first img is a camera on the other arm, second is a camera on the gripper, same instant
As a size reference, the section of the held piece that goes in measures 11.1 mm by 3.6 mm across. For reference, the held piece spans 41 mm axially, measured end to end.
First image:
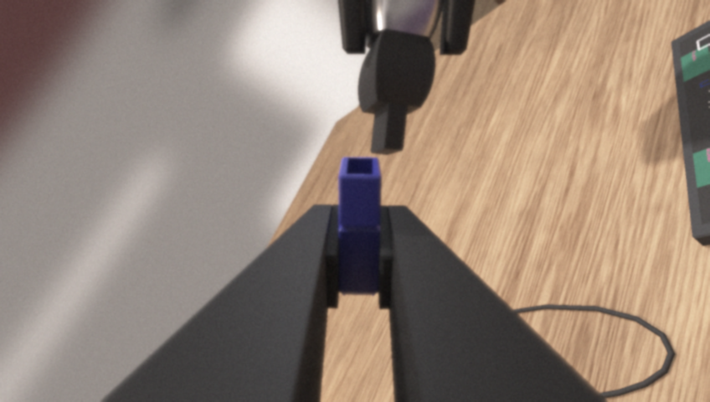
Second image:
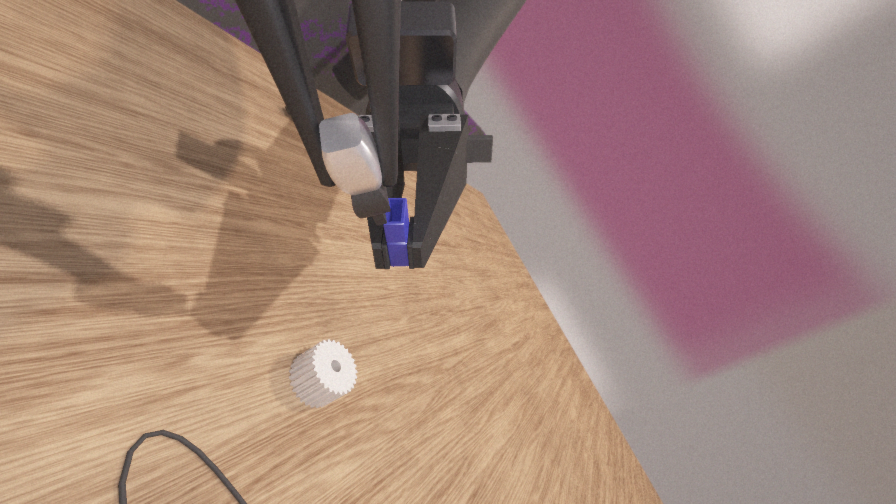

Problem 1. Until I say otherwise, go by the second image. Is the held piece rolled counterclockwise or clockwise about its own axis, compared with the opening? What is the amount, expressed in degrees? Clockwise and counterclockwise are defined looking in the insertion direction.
11 degrees counterclockwise
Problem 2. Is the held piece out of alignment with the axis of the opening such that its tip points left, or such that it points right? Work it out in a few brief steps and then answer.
Tip at [380, 212]
30 mm back along its center line: [353, 158]
If it were straight, that would be at [366, 136]
The difference has a component of 15.7 px left
At about 3.49 px/mm, that's 15.7 / 3.49 = 4.5 mm
Its rear end leans asin(4.5 / 30) = 9° that way, so its tip points right
Final answer: right
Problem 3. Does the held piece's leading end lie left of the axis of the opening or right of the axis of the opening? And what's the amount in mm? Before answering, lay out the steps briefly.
Tip at [380, 212], opening at [395, 210]
Gap along the axis ≈ 2.0 mm
Pushed straight in, it lands at [380, 216]
Its miss has a component of 15.1 px left
Scale that way ≈ 2.78 px/mm
Offset = 15.1 / 2.78 = 5.4 mm
Final answer: 5.4 mm left
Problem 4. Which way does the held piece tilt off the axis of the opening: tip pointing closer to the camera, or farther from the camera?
farther
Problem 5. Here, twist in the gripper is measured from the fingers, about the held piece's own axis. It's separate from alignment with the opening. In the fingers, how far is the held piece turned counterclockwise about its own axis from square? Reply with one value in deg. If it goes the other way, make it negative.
13
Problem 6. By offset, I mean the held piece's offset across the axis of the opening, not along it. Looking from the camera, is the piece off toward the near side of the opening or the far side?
Near side
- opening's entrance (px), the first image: [360, 165]
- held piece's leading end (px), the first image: [385, 152]
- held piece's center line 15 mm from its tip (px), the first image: [393, 75]
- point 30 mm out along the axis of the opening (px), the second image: [384, 136]
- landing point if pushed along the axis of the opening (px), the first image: [385, 161]
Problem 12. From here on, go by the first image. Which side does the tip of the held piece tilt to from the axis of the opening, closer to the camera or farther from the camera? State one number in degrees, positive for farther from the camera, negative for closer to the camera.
-19
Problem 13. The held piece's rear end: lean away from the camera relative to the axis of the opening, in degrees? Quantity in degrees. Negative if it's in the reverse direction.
19
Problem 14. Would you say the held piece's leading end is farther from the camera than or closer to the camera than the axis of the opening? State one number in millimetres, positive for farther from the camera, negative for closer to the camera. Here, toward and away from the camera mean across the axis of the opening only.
3.3
